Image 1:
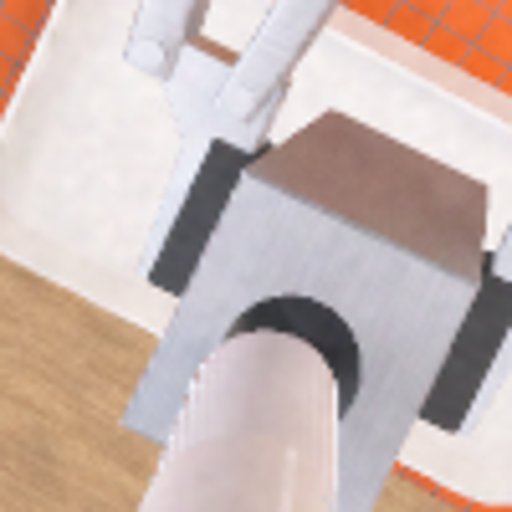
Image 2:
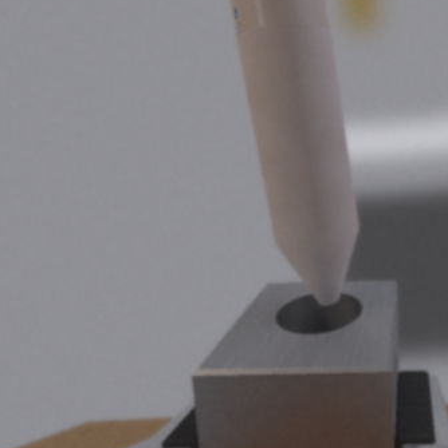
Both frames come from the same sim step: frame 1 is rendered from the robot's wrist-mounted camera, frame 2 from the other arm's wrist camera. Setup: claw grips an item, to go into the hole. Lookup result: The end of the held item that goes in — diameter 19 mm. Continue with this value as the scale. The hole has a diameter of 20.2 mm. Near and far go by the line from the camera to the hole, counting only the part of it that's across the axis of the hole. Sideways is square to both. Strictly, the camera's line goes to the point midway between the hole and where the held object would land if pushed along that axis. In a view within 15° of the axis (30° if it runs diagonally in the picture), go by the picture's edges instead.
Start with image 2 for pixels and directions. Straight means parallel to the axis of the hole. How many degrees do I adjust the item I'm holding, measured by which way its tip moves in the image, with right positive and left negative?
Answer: -5.8°
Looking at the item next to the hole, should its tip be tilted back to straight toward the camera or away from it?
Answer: Its tip should be tilted back toward the camera.
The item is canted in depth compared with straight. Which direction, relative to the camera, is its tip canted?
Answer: Away from the camera
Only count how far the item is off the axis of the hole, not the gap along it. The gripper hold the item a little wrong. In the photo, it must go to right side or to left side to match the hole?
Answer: Left side
